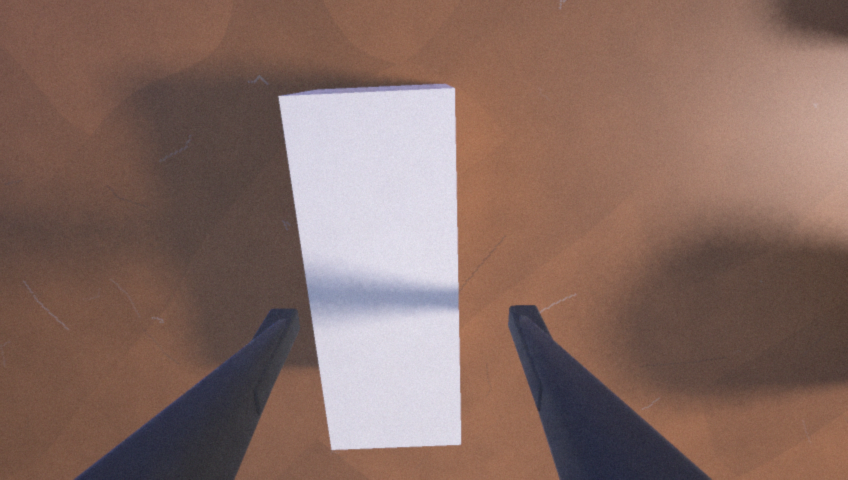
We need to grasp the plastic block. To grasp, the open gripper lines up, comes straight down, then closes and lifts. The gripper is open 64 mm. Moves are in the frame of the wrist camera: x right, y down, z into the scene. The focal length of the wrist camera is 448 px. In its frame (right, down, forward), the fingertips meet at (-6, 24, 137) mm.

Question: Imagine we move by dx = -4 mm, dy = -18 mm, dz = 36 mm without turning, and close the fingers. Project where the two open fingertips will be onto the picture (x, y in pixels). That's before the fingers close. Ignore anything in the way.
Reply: (316, 257) and (481, 254)

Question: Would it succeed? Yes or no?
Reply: Yes

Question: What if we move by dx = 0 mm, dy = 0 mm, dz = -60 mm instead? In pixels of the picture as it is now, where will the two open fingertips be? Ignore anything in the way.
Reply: (199, 381) and (572, 376)

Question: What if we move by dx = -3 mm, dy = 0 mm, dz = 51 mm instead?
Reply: (326, 297) and (477, 295)
